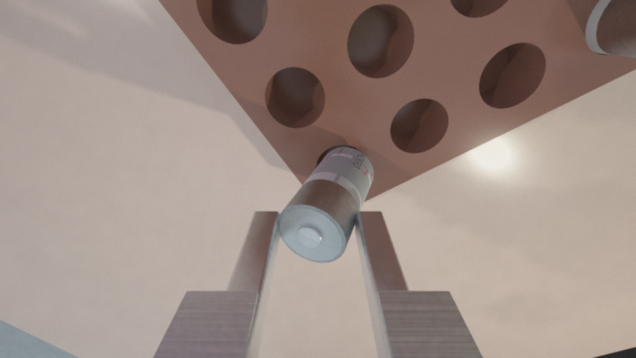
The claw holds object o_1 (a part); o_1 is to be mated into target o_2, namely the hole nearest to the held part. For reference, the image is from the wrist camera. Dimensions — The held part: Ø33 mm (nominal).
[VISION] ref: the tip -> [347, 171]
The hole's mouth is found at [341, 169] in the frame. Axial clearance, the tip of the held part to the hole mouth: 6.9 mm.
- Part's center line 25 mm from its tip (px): [334, 192]
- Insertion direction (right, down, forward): [0.00, -0.51, 0.86]
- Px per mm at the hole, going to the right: 1.6
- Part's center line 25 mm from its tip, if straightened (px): [351, 193]
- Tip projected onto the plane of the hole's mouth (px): [346, 166]
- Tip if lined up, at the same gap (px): [342, 174]
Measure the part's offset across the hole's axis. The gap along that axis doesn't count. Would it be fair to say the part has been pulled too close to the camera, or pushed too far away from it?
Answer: pulled
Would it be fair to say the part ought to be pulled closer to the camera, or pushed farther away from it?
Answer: pushed
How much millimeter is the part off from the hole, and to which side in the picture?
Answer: 3 mm to the right
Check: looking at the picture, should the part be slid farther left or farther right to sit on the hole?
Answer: Farther left
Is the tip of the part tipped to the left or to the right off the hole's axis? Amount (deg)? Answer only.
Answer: 21 degrees right
